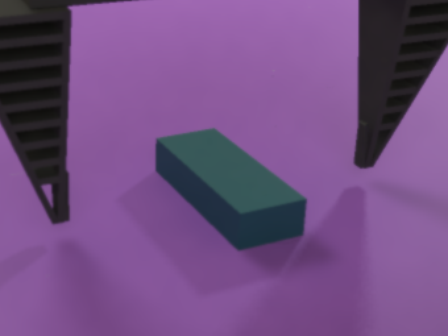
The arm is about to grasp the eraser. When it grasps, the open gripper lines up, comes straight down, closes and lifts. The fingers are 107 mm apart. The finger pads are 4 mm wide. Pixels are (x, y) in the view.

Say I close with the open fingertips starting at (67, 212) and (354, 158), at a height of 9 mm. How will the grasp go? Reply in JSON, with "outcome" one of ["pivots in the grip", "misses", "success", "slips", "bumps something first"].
{"outcome": "success"}
